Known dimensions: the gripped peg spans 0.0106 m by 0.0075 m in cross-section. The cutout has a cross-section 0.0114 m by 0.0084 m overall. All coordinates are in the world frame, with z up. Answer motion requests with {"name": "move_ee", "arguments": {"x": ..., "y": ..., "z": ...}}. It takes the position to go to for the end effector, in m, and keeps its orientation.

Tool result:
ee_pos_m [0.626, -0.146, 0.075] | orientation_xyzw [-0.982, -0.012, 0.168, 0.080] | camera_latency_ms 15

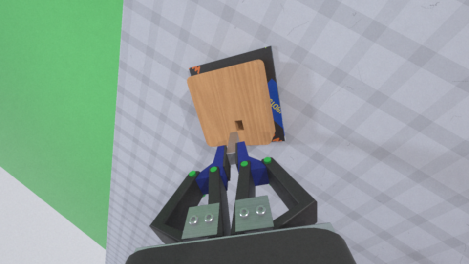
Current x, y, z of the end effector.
[0.626, -0.146, 0.075]
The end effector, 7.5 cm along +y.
{"name": "move_ee", "arguments": {"x": 0.626, "y": -0.071, "z": 0.075}}
